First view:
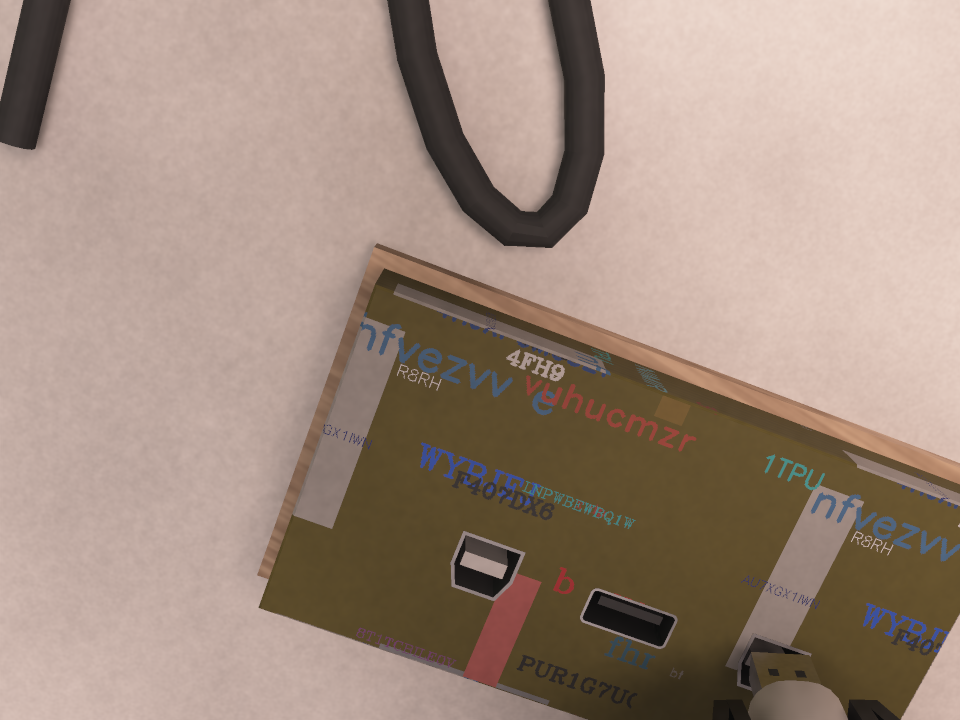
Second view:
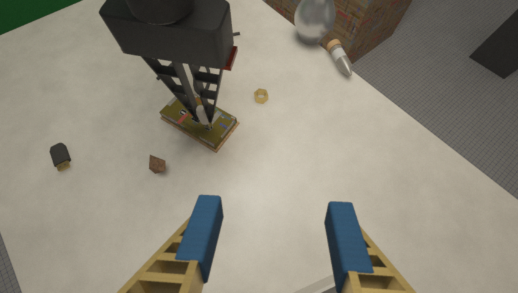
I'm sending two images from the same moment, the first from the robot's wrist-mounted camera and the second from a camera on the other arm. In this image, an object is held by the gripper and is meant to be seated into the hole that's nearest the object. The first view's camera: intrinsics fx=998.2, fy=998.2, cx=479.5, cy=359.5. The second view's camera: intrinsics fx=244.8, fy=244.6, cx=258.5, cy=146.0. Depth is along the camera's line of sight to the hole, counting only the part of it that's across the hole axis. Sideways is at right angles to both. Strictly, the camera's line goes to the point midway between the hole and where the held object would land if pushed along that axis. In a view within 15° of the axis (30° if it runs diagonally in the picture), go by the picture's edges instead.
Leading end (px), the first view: (778, 676)
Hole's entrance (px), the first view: (769, 668)
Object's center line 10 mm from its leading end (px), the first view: (791, 715)
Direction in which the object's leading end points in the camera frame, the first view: [0.12, -0.20, 0.97]
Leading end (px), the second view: (208, 126)
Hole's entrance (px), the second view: (208, 127)
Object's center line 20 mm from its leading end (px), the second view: (204, 116)
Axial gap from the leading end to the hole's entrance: 3.1 mm
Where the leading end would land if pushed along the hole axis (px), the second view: (209, 127)
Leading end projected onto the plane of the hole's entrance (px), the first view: (771, 664)
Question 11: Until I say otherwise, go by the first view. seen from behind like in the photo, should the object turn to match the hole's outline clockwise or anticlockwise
clockwise
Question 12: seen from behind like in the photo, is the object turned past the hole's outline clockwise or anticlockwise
anticlockwise
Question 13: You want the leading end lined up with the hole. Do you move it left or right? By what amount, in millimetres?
0.5 mm left
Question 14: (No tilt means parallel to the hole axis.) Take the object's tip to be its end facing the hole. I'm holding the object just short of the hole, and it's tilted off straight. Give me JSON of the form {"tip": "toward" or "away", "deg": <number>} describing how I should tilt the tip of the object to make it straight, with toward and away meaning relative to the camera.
{"tip": "toward", "deg": 6}
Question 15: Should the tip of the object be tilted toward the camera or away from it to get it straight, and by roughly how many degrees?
Toward the camera, 6°
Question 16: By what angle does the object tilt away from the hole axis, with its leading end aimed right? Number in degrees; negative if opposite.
+5
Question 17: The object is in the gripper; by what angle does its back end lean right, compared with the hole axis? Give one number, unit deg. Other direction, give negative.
-5
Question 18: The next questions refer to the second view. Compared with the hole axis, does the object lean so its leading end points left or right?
Right
